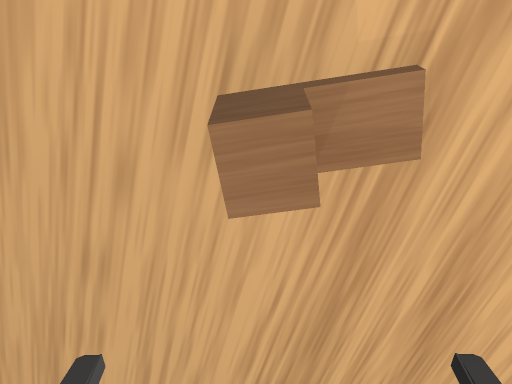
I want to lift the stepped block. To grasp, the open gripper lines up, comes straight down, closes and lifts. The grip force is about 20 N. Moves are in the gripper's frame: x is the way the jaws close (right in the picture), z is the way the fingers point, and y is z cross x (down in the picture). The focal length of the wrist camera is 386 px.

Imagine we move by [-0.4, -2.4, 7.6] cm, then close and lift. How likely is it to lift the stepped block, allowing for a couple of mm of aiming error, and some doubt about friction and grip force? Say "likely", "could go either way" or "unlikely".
could go either way

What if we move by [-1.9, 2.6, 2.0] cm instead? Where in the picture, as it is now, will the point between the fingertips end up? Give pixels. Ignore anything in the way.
[217, 360]
